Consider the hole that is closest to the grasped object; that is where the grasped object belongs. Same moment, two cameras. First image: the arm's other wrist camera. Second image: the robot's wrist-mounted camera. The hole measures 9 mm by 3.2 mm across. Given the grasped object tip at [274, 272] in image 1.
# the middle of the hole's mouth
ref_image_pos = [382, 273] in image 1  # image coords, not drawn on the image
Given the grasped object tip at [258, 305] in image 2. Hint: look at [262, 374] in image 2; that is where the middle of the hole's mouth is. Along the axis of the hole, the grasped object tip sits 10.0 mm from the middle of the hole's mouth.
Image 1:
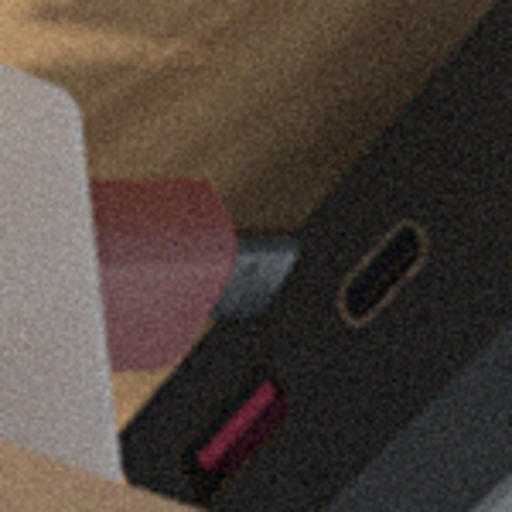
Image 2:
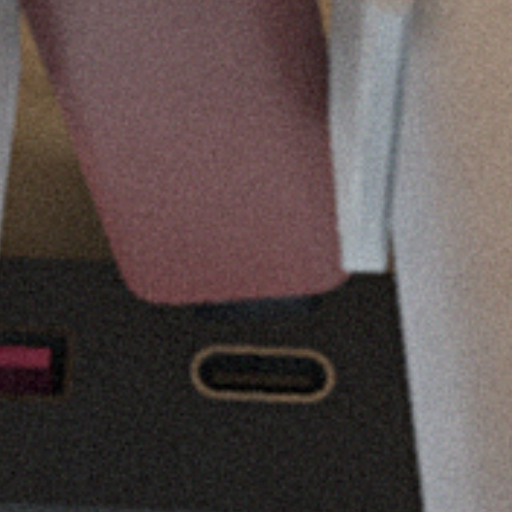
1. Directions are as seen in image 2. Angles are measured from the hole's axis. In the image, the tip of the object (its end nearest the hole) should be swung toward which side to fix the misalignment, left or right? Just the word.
left
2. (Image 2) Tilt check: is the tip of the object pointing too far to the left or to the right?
right
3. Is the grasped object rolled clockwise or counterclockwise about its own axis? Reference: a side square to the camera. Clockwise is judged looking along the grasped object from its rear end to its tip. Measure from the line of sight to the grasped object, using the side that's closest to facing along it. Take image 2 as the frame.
clockwise
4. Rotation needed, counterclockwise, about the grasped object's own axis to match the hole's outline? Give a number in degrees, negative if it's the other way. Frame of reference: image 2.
-1
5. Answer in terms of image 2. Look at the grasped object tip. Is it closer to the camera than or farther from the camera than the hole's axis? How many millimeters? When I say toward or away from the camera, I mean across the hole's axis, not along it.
0.4 mm closer
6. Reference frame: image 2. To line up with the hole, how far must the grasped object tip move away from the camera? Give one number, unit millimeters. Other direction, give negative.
0.4
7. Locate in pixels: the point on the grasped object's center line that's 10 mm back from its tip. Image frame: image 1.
[149, 276]
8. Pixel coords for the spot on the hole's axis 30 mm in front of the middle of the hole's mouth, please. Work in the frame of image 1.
[48, 234]
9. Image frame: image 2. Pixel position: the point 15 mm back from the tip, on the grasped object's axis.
[221, 174]
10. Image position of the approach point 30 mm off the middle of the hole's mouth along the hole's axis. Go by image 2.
[289, 122]
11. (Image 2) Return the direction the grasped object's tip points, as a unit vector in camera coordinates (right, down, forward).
[0.18, 0.60, 0.78]
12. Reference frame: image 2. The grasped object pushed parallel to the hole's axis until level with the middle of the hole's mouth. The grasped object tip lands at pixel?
[251, 378]
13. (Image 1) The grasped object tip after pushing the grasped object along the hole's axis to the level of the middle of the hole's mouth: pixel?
[378, 284]
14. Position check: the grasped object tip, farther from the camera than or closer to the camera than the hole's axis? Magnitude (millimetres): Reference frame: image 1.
0.3 mm farther
